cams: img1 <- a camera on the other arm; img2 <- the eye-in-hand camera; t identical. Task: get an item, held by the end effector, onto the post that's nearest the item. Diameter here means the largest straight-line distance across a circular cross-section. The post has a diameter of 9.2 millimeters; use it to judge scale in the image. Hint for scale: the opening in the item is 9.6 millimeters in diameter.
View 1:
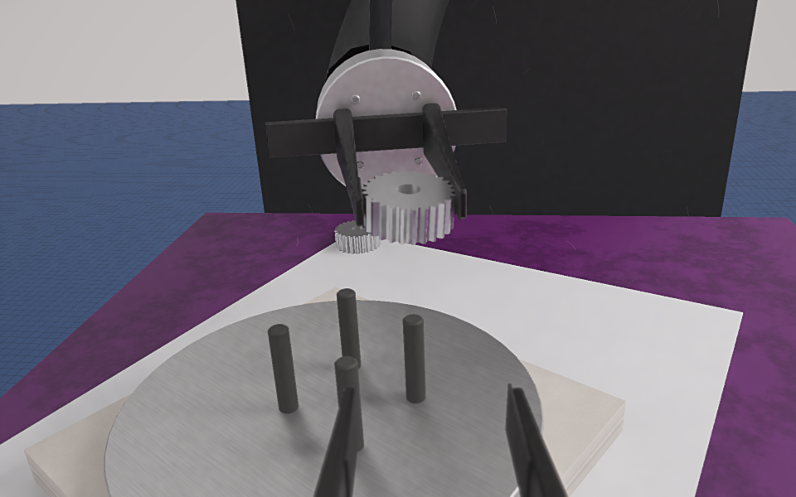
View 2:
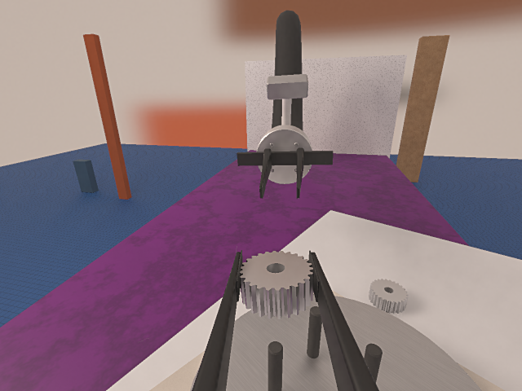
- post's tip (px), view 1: (412, 318)
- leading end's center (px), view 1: (407, 222)
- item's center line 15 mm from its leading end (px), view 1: (408, 189)
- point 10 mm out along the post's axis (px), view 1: (412, 298)
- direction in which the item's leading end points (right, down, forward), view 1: [-0.02, 0.87, 0.50]
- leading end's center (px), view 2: (277, 293)
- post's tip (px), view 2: (275, 346)
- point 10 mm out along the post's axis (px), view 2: (275, 334)
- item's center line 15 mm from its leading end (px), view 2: (275, 268)
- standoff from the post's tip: 44.0 mm
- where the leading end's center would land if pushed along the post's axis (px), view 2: (276, 352)
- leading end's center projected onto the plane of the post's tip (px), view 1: (411, 314)
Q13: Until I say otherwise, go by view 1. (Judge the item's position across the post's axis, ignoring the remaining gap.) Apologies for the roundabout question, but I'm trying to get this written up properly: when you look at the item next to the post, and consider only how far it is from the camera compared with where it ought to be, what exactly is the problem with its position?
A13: It's too far from the camera
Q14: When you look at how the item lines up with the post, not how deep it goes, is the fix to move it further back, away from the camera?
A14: No
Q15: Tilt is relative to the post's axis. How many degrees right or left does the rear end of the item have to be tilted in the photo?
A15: 4° left.
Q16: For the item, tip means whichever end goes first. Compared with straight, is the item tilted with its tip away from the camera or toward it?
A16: It's tilted with its tip away from the camera.
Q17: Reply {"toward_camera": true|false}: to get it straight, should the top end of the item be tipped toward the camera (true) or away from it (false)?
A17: {"toward_camera": false}
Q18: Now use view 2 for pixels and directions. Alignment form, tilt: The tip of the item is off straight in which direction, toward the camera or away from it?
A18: The tip is off straight by 6° toward the camera.
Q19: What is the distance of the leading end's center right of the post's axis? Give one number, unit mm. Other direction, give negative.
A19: 0.5
